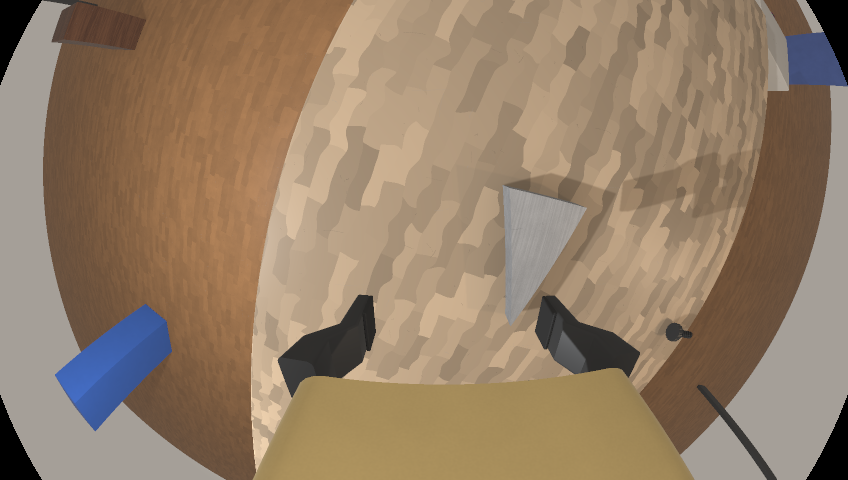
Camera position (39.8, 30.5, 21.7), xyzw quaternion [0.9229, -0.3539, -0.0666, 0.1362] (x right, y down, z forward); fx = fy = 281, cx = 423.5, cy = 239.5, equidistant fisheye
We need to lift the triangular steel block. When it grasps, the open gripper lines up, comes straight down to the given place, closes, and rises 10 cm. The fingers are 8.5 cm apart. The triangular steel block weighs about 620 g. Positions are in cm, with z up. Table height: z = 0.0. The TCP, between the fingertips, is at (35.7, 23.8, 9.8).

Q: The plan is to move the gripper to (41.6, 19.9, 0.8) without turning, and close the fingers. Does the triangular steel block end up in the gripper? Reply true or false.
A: true

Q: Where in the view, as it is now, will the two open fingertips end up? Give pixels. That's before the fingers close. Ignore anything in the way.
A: (483, 240) and (578, 241)

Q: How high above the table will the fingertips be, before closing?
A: 0.8 cm

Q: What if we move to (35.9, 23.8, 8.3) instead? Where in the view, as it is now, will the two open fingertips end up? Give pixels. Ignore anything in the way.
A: (382, 297) and (533, 298)

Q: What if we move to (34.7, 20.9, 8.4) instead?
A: (402, 341) and (540, 339)
